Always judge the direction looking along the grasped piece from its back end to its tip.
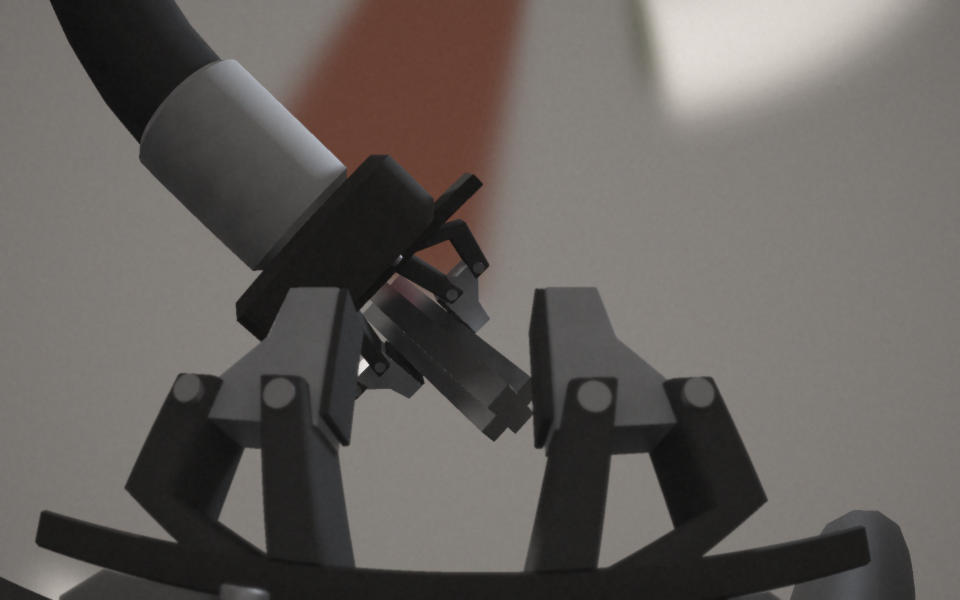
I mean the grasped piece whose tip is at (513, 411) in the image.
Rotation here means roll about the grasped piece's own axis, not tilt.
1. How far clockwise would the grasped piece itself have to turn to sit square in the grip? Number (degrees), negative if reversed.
+7
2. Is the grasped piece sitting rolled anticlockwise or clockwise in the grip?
Anticlockwise
